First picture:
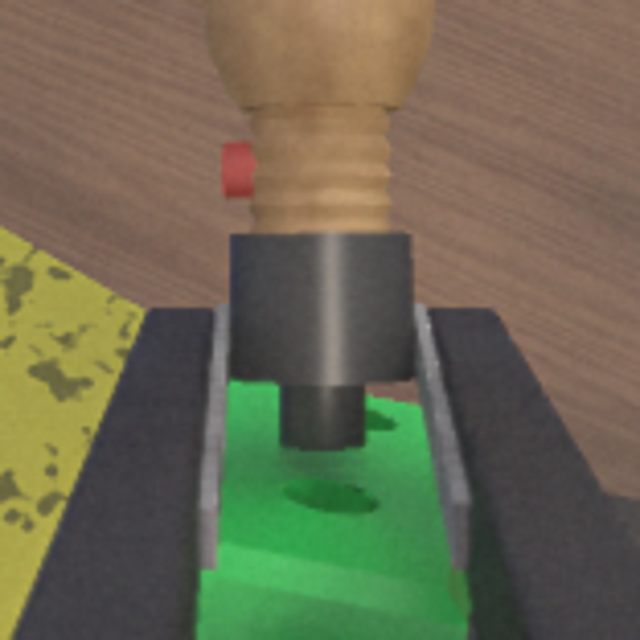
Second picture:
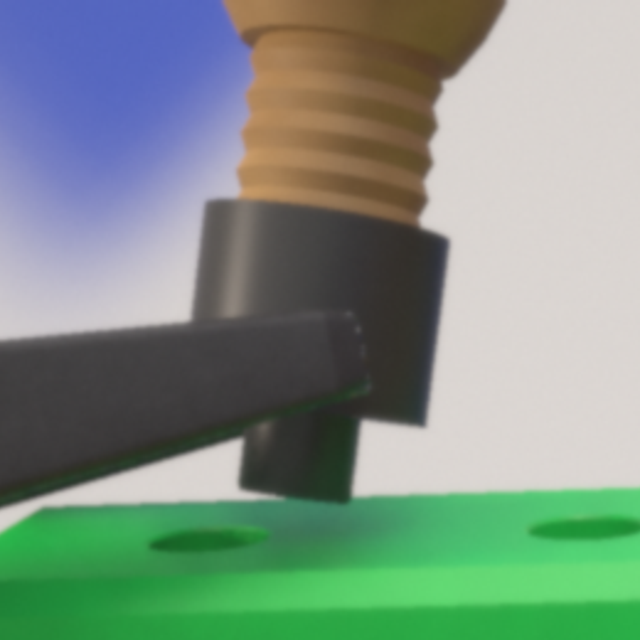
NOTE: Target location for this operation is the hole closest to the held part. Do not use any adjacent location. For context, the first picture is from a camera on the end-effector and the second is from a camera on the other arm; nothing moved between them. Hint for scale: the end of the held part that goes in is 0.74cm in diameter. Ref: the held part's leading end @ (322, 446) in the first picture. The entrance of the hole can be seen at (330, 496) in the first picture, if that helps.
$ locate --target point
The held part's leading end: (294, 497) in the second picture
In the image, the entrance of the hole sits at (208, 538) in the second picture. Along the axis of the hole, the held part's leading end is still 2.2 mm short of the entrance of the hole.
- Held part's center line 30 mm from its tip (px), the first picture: (319, 87)
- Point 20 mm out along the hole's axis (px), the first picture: (367, 251)
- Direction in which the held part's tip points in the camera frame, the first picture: [0.01, 0.99, -0.17]
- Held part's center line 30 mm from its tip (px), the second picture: (353, 25)
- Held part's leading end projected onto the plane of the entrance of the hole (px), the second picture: (296, 531)
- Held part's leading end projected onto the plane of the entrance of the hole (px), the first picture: (318, 472)
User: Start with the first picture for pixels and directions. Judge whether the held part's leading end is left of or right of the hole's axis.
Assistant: Left
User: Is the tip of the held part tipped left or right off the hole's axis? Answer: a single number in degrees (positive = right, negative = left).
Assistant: 9
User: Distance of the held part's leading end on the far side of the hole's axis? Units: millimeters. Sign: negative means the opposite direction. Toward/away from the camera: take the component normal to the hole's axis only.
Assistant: 6
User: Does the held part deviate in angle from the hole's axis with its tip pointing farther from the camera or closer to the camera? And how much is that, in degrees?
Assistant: Closer, 10°
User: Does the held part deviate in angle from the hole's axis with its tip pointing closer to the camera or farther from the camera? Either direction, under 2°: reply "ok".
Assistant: Closer
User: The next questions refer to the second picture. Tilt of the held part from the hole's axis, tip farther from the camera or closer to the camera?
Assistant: Closer
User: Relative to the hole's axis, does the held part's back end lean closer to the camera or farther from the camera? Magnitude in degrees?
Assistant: Farther, 8°
